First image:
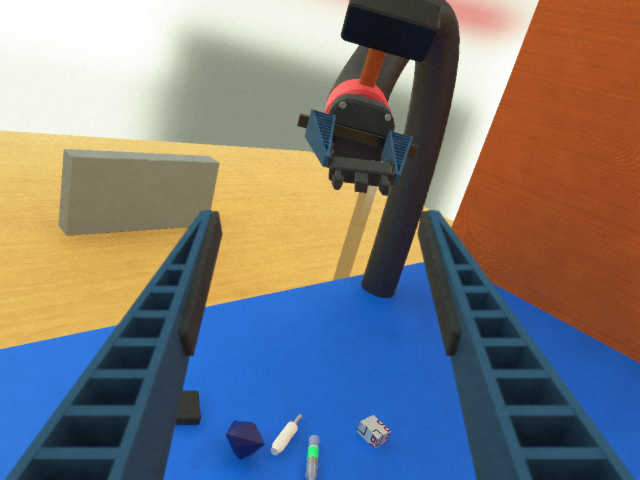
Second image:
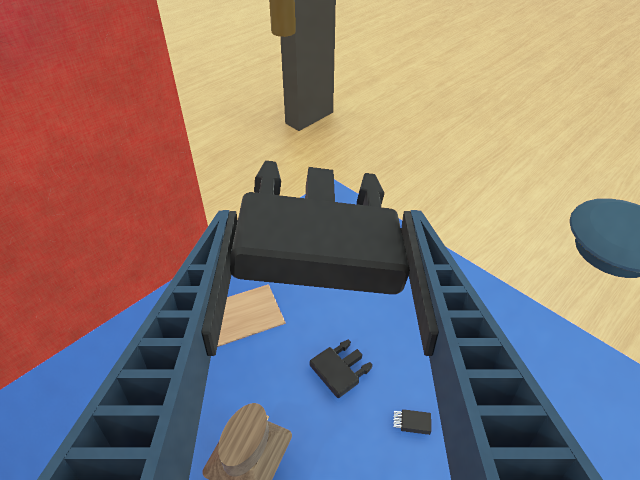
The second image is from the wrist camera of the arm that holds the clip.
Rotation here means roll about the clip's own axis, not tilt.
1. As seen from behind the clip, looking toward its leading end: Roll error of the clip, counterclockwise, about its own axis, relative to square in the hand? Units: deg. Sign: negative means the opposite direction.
-8.4
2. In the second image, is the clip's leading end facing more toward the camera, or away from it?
away
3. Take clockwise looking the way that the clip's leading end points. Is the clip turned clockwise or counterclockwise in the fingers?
clockwise
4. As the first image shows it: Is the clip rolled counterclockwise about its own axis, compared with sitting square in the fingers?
yes
